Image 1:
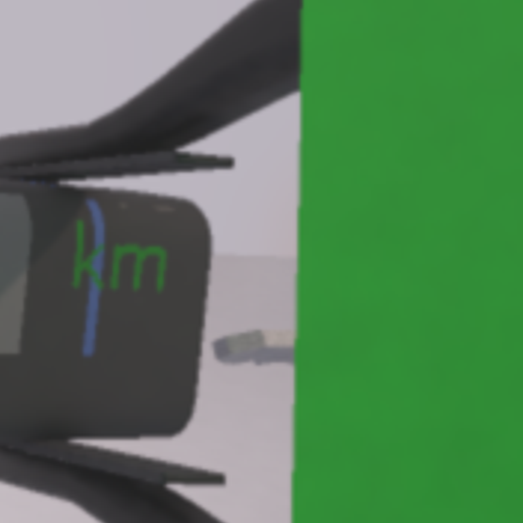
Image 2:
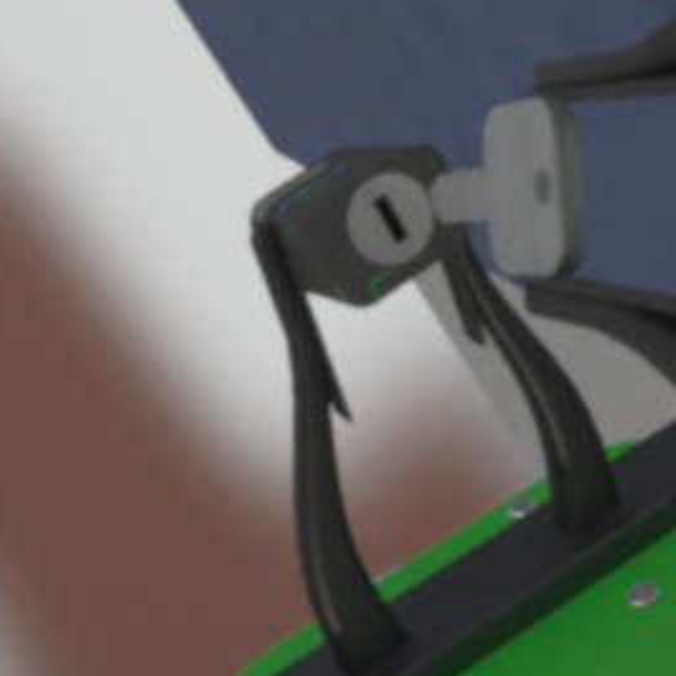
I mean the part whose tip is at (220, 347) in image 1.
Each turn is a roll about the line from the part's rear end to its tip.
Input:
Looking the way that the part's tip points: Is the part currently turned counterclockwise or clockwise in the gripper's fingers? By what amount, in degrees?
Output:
Counterclockwise, 6°
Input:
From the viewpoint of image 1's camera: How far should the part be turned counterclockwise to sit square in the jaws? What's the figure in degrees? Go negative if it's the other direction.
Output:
6
